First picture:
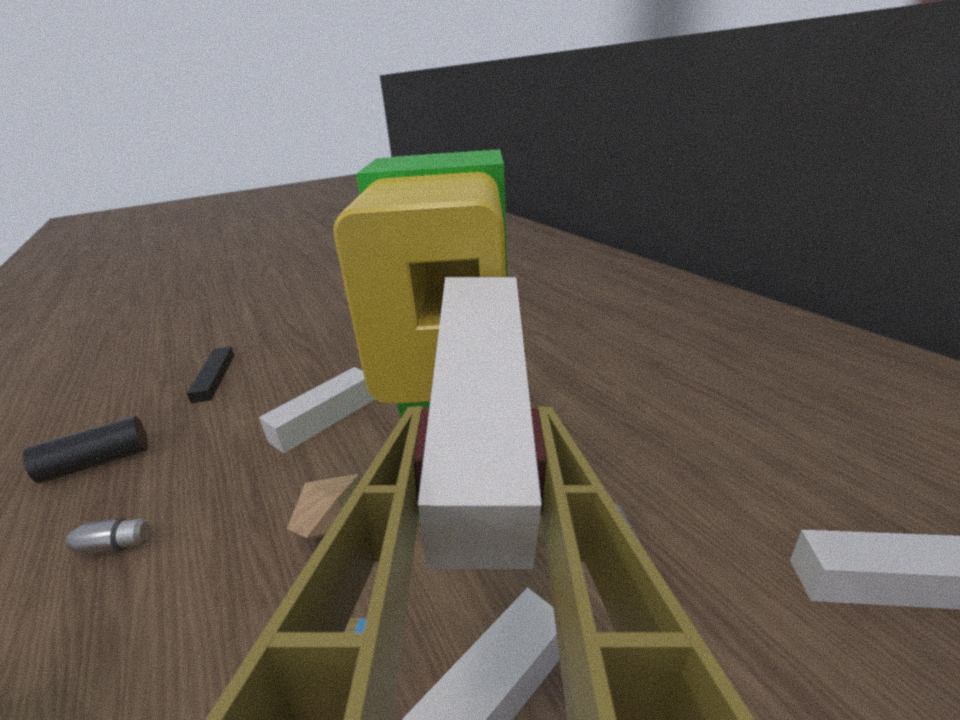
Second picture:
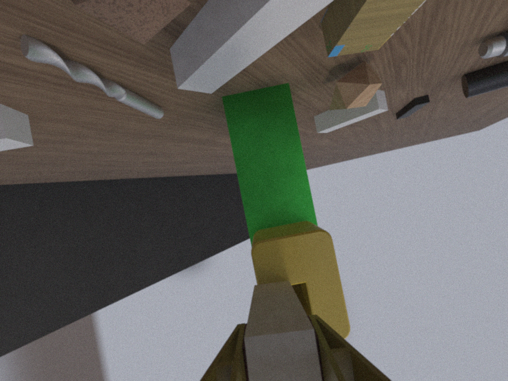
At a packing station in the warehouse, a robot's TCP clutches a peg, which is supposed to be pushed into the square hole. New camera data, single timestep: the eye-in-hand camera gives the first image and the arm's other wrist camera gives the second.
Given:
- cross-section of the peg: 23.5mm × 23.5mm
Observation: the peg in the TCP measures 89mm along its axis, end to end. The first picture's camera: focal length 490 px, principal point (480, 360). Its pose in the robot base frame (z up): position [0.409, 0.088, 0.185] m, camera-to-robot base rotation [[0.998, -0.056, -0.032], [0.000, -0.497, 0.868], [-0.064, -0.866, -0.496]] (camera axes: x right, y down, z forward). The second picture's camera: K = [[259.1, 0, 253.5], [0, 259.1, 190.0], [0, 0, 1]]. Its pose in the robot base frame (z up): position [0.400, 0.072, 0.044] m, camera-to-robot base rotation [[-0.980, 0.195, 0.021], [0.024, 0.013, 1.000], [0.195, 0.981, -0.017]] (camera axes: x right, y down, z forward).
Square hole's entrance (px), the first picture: (447, 295)
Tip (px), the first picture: (480, 307)
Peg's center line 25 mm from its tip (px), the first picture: (480, 351)
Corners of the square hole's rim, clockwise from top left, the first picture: (408, 264), (478, 260), (483, 324), (417, 327)
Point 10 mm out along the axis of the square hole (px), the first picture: (445, 306)
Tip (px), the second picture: (274, 301)
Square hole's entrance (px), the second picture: (292, 303)
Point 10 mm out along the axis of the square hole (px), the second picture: (294, 310)
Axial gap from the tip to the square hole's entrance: 2.0 mm
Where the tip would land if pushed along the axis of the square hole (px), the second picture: (274, 300)
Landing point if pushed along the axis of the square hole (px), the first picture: (480, 305)
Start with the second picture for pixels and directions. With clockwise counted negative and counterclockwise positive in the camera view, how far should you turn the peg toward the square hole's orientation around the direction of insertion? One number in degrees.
+4°
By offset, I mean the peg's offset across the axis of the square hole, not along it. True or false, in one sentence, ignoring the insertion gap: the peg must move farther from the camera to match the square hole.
True, it must move farther from the camera.
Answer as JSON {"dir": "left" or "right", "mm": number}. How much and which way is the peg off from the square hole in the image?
{"dir": "left", "mm": 11.4}
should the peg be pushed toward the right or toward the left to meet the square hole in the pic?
toward the right
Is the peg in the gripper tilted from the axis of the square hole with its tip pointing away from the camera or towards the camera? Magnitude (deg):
9° away
